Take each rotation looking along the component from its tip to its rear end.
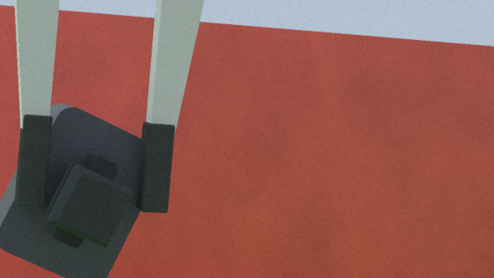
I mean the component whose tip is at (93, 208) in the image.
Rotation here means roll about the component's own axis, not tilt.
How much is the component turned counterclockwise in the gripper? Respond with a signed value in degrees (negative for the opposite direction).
-22.1

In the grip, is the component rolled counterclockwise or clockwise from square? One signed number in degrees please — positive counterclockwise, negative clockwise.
-22.1
